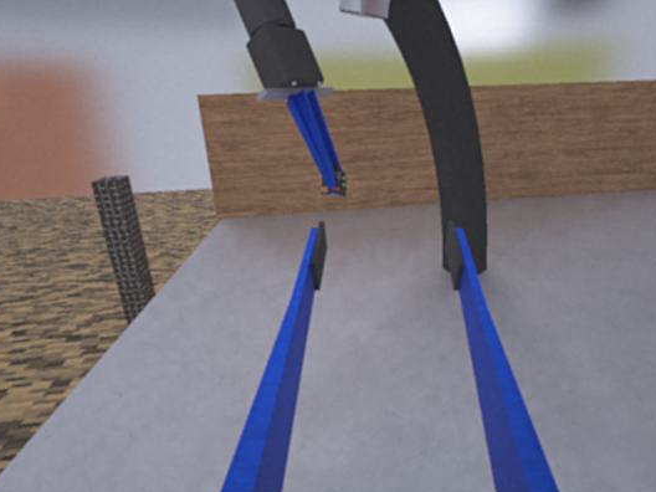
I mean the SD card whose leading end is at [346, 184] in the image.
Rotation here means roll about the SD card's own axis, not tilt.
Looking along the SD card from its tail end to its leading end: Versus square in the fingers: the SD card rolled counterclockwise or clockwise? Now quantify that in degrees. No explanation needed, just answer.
14° counterclockwise

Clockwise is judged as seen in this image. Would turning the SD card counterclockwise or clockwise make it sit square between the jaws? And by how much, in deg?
14° counterclockwise
